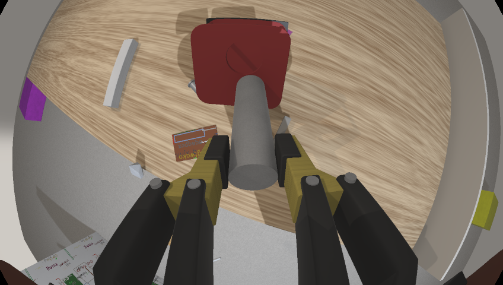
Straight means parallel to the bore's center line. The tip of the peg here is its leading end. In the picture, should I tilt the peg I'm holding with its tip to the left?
No

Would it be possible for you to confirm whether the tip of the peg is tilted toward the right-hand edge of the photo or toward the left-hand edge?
It is tilted toward the left-hand edge.

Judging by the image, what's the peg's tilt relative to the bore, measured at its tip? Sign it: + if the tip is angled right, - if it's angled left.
-6.9°

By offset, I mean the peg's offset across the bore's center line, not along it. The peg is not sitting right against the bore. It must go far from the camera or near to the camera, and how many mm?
Near to the camera, by 23.1 mm.

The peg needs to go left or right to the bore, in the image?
Left

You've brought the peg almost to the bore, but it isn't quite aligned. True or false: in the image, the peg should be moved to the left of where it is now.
True
